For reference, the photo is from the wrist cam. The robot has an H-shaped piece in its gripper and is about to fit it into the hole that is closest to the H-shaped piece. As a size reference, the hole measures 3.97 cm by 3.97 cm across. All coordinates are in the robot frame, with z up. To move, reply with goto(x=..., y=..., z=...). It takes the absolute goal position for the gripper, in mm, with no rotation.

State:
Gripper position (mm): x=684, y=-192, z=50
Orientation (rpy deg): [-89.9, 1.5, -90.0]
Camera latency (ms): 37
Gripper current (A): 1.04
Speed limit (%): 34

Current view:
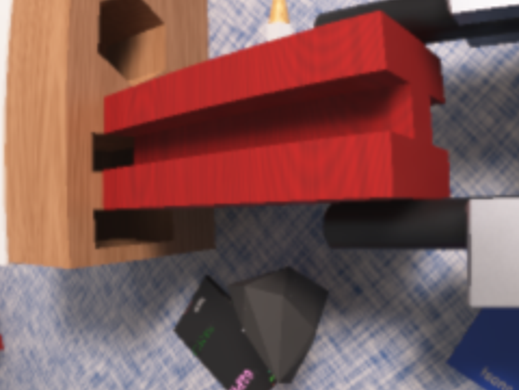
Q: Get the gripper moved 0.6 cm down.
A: goto(x=684, y=-192, z=44)
